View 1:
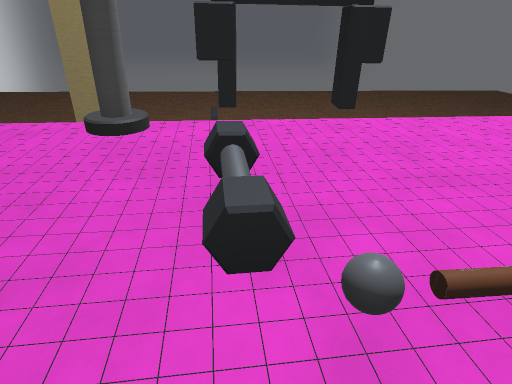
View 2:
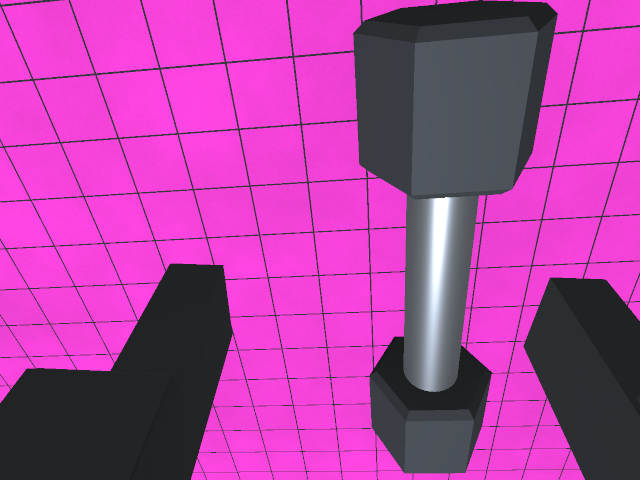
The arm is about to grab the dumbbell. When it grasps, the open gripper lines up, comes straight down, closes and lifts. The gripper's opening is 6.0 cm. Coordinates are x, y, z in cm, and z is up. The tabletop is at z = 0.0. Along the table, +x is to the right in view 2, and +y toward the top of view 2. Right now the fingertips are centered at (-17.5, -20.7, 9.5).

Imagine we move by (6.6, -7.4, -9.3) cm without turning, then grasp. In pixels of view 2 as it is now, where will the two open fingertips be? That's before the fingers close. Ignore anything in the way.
(431, 291) and (561, 296)

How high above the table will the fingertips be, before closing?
0.2 cm

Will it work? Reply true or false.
false
